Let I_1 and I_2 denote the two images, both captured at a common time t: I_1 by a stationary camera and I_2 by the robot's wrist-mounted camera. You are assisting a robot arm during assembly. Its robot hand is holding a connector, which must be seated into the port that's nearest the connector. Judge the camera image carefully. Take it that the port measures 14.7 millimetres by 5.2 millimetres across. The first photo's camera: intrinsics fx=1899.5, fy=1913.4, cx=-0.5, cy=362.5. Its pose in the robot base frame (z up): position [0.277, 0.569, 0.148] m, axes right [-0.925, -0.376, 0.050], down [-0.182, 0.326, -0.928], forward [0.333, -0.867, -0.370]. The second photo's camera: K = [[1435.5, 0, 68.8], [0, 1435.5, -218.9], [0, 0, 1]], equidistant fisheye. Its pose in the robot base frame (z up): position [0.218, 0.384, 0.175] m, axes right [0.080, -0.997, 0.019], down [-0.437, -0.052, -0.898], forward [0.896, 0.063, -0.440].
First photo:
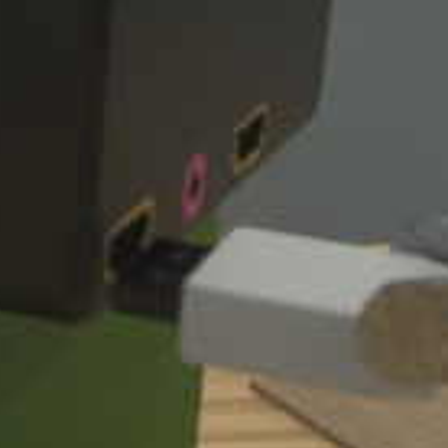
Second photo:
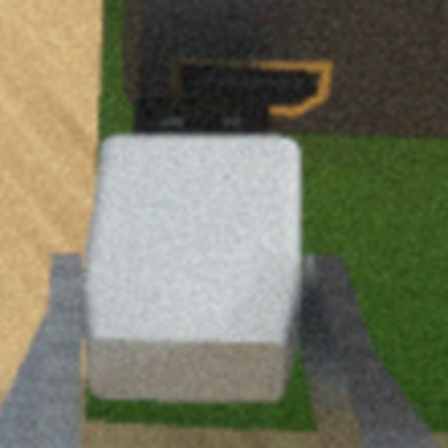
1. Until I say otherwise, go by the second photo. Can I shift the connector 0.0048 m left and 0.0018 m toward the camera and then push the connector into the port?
Not yet. That move goes the wrong way. Tilt the connector's rear end 2° right, pivoting on its tip. Roll it 5° clockwise, as seen from its rear end. Move the connector 0.0048 m right and 0.0018 m toward the camera. Then push it straight in.
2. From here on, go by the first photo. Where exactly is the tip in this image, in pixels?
[130, 277]
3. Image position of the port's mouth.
[127, 243]
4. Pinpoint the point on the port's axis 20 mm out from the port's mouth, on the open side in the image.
[300, 273]
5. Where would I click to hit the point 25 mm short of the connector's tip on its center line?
[351, 318]
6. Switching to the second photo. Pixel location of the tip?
[204, 113]
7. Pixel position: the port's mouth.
[249, 87]
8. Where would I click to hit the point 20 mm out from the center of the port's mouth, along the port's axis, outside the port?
[253, 217]
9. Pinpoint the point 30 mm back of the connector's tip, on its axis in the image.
[189, 322]
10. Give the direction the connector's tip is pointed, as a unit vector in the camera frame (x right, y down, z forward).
[0.12, -0.43, 0.90]
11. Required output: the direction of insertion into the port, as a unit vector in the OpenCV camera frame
[0.08, -0.44, 0.90]
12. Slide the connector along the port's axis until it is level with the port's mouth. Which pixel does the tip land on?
[204, 101]
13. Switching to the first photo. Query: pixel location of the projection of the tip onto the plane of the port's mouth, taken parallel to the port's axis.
[113, 274]
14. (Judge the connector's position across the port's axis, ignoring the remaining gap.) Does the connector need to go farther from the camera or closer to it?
Farther from the camera, by 3.6 mm.
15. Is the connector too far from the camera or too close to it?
Too close to the camera, by 3.6 mm.
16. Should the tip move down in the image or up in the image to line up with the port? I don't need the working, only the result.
up
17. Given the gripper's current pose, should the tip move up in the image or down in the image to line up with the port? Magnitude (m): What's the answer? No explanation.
up, 0.0036 m
